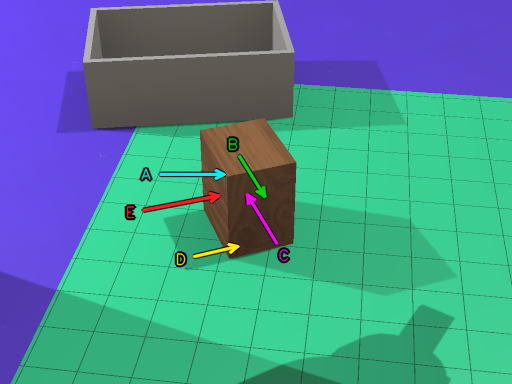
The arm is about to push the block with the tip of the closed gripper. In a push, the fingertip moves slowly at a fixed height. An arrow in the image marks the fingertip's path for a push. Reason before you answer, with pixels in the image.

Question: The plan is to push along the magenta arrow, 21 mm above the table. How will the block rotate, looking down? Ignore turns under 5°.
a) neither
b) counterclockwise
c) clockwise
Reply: Center of mass: (247, 187)
Path: (276, 243) to (247, 194)
The line of the push goes through the center of mass.
That leaves almost no lever to turn it.
Answer: a
